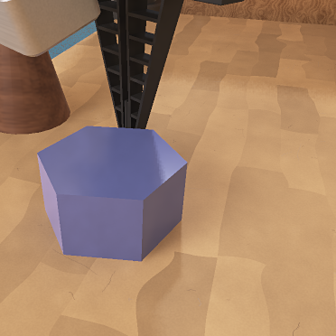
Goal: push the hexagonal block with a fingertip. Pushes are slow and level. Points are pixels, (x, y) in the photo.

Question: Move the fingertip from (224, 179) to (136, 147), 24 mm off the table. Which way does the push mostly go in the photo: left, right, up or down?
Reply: left

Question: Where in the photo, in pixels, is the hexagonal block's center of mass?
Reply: (111, 187)

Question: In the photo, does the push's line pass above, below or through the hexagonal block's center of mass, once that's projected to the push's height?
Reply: Above it

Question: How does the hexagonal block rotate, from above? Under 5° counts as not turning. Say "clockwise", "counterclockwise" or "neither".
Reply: counterclockwise
